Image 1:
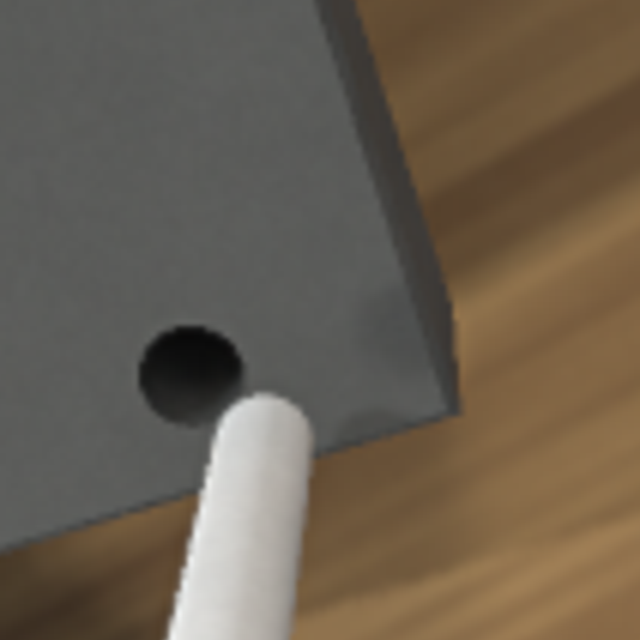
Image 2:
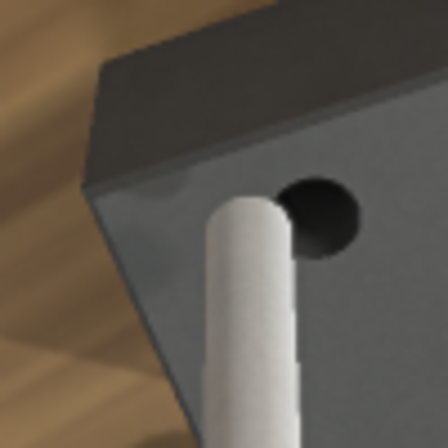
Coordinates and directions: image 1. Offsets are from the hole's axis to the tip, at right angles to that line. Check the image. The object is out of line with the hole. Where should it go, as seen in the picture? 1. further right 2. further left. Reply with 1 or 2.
2
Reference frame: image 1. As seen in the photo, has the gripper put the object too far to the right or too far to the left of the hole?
It has put it too far to the right.
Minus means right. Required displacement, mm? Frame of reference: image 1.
6.3 mm
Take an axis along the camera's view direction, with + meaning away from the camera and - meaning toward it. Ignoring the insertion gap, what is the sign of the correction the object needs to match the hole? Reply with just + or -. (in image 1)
-
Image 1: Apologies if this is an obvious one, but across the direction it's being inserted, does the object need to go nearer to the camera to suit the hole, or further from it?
nearer
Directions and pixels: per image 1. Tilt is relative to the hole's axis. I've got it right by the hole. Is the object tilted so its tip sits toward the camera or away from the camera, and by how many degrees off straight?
Tip away from the camera, 5°
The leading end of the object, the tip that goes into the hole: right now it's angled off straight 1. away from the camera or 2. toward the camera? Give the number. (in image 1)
1
